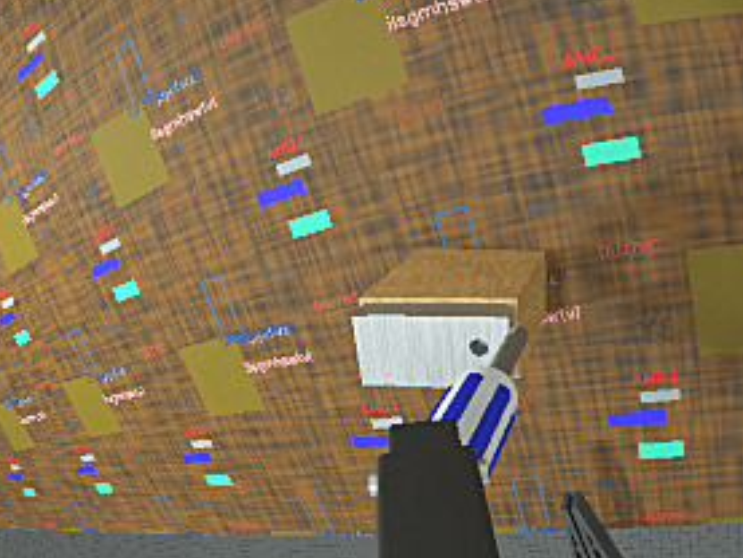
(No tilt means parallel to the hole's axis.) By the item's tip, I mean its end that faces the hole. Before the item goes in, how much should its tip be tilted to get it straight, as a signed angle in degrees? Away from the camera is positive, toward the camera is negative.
+2°

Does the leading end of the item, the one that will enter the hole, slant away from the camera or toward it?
toward

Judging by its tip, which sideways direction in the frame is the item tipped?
Right

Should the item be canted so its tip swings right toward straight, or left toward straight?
Left

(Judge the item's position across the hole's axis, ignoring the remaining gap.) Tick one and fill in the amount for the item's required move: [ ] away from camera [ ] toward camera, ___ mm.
Away from camera, 17 mm

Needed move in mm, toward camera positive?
-17 mm

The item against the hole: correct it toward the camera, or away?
away

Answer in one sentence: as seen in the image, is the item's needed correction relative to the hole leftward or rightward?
Its needed correction is leftward.

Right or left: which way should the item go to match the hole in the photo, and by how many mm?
Left, 13 mm

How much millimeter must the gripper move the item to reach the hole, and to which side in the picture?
13 mm to the left
